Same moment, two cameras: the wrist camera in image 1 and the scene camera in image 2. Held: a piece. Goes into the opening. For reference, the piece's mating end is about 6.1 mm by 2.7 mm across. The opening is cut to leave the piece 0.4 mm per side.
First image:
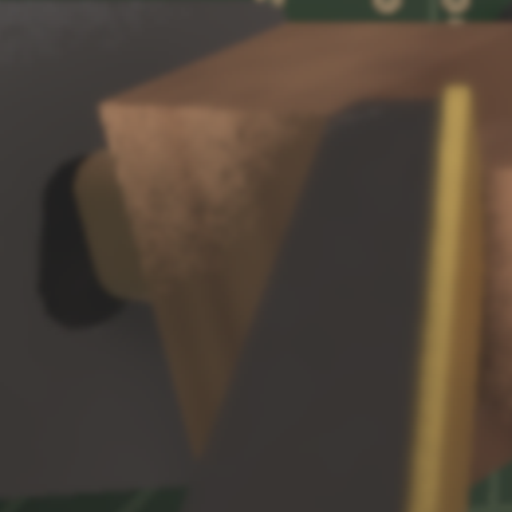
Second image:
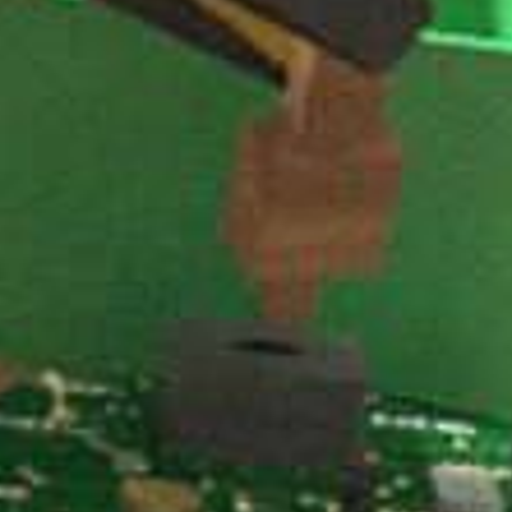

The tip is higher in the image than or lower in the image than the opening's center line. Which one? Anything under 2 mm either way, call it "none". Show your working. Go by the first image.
Tip at (114, 222), opening at (86, 242)
Gap along the axis ≈ 3.5 mm
Pushed straight in, it lands at (101, 215)
Its miss has a component of 26.9 px toward the top of the picture
Scale that way ≈ 24.72 px/mm
Offset = 26.9 / 24.72 = 1.1 mm
=> none
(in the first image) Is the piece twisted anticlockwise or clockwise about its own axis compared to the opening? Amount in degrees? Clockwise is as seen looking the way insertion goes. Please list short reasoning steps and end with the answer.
Across its tip, its midline runs from (95, 151) to (133, 293)
Matched to the opening, that would run from (116, 146) to (111, 299)
So it's rolled about 19° anticlockwise
=> Anticlockwise, 19°
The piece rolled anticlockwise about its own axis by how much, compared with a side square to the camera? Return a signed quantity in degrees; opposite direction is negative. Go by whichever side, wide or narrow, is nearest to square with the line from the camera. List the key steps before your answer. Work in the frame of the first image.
Across its tip, its midline runs from (95, 151) to (133, 293)
Square to the camera, that would run from (126, 146) to (102, 299)
So it's rolled about 27° anticlockwise
=> 27
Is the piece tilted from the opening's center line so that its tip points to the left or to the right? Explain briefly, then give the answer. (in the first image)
Tip at (114, 222)
10 mm back along its center line: (254, 236)
If it were straight, that would be at (155, 243)
The difference has a component of 103.1 px to the right
At about 26.79 px/mm, that's 103.1 / 26.79 = 3.8 mm
Its back end leans asin(3.8 / 10) = 22° that way, so its tip points to the left
=> Left
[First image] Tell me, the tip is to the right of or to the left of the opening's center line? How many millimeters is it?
Right, 0.6 mm
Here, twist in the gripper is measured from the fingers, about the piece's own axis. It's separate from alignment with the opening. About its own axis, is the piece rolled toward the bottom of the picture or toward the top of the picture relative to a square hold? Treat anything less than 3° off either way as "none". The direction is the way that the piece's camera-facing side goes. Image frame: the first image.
Down
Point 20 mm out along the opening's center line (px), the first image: (168, 292)
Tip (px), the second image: (284, 318)
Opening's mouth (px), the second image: (268, 347)
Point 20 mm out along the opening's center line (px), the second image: (297, 162)
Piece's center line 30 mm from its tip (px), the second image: (339, 82)
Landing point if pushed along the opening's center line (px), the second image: (279, 350)
